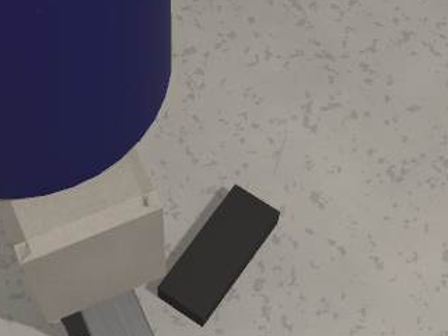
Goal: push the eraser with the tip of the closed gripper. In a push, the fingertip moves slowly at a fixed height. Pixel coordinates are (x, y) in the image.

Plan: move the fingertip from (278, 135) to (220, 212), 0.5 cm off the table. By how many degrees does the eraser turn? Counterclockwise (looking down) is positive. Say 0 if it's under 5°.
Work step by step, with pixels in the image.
In the image, it goes mostly down.
The center of mass is at (219, 254).
The push's line passes left of the center of mass.
Pushing down, left of the center of mass, turns it counterclockwise.
Answer: 14
